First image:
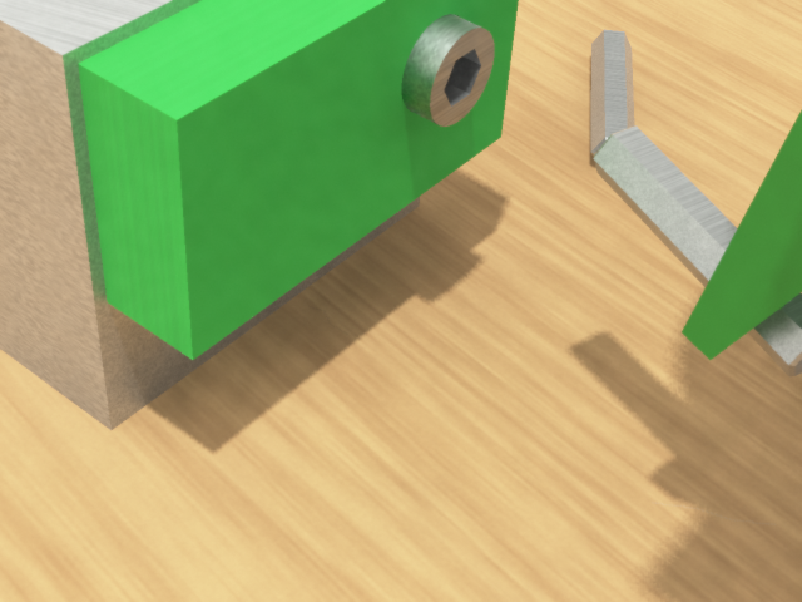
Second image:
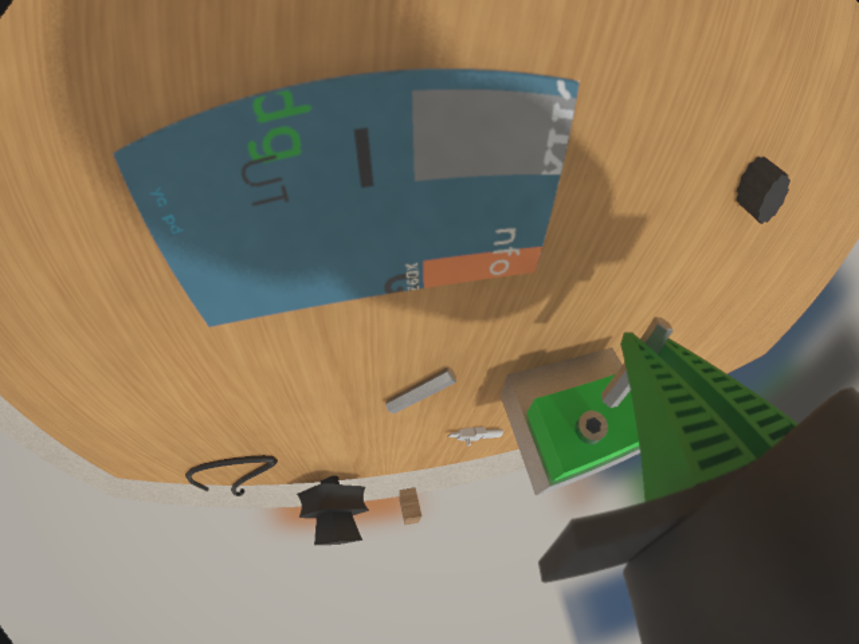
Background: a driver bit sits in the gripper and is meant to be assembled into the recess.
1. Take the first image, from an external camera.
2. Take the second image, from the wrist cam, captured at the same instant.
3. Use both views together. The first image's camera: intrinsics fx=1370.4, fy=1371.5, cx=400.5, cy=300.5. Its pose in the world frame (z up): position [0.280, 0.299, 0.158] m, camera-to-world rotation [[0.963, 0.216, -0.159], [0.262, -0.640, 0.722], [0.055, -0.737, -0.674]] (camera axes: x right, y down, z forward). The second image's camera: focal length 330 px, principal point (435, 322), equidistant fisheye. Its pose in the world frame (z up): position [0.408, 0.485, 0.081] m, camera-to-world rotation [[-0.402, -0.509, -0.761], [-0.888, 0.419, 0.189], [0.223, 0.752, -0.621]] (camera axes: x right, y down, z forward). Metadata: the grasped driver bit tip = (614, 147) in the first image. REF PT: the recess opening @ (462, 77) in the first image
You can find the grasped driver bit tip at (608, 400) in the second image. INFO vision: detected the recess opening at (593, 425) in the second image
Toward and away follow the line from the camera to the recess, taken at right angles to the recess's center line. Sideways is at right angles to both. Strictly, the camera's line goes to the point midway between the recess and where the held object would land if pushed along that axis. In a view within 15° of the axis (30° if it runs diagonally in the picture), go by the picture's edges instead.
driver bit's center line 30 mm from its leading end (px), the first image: (759, 297)
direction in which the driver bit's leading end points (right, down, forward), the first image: [-0.55, -0.70, 0.46]
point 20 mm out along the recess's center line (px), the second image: (611, 406)
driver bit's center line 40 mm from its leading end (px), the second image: (663, 323)
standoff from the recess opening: 24.3 mm
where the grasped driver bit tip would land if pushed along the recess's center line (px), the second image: (586, 424)
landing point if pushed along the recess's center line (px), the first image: (474, 79)
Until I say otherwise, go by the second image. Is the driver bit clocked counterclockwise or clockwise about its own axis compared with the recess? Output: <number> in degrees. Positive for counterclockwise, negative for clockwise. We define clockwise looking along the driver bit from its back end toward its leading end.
0
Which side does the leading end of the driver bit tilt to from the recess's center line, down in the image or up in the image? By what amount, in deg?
down, 4°
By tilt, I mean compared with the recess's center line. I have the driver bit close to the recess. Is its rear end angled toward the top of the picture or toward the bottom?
Top
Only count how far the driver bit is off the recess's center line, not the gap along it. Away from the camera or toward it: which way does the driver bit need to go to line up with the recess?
away
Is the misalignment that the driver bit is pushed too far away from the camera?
No
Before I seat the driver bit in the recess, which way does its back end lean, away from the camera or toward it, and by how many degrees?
Away from the camera, by 18 degrees.
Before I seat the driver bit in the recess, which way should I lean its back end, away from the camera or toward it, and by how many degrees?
Toward the camera, by 18 degrees.
